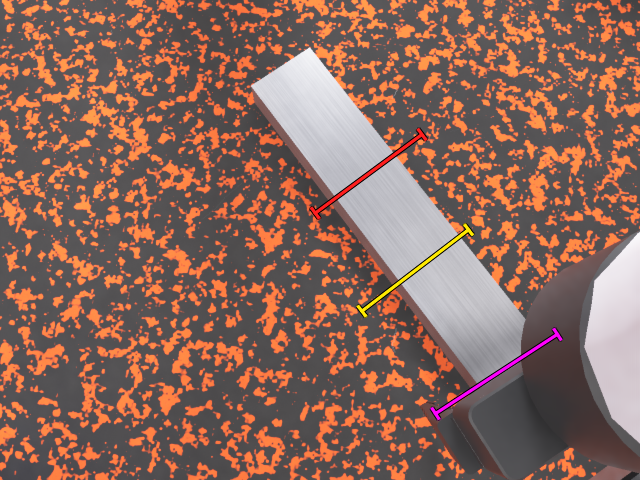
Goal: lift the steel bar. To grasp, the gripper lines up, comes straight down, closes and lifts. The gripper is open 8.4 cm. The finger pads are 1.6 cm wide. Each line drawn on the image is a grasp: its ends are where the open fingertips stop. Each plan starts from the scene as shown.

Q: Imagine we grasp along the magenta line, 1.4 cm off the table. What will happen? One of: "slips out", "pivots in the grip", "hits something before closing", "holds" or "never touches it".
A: pivots in the grip

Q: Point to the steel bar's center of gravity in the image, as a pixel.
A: (388, 213)

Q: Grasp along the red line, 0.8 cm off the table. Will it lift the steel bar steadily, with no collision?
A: No
